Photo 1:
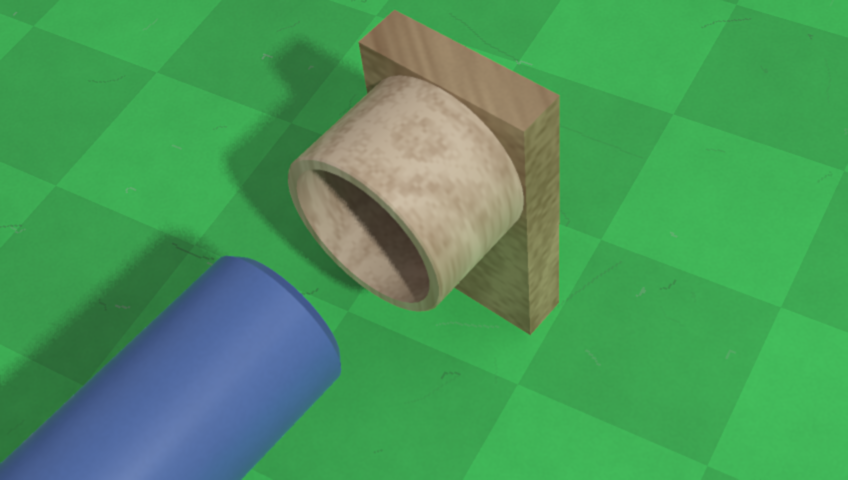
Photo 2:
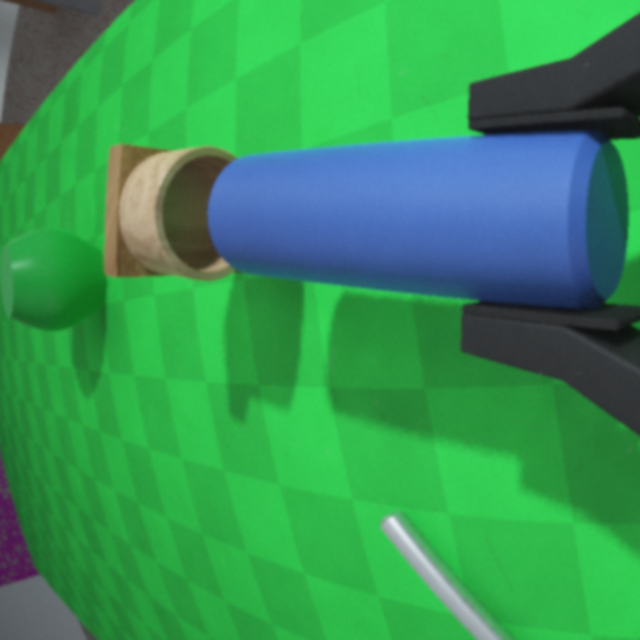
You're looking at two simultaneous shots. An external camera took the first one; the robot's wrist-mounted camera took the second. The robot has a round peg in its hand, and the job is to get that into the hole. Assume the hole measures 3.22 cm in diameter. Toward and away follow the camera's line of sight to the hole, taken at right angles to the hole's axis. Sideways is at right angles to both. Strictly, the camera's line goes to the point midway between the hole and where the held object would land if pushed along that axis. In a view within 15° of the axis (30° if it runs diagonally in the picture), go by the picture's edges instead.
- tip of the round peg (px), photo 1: (285,311)
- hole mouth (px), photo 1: (361,237)
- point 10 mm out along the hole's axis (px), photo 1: (325,273)
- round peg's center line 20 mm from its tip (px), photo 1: (205,391)
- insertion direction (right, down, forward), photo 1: [0.63, -0.65, 0.42]
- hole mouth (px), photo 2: (210,213)
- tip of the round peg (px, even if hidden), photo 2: (251,214)
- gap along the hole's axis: 20.4 mm
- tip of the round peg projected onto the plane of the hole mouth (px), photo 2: (209,213)
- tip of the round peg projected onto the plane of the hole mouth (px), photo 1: (361,236)
